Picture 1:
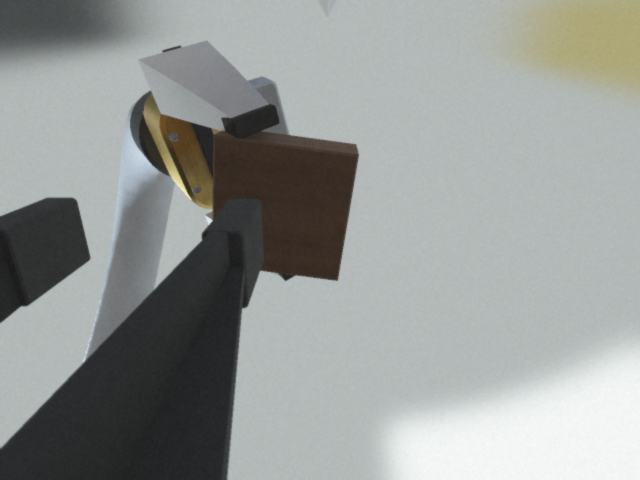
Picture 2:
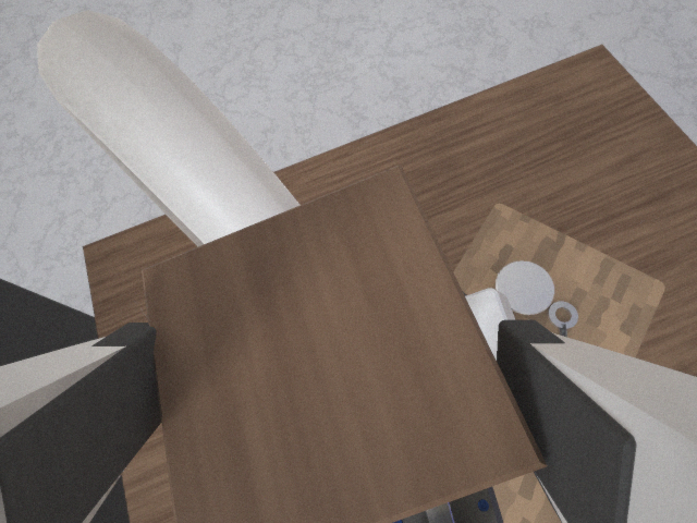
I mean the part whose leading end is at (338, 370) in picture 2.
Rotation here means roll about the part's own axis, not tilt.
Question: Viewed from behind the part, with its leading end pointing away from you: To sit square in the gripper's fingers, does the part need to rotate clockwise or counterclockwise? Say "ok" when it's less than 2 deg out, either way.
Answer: Clockwise
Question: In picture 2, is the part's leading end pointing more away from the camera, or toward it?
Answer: Away
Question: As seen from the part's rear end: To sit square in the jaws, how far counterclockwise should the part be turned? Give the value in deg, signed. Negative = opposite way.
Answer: -19
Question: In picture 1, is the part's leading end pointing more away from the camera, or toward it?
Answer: Toward
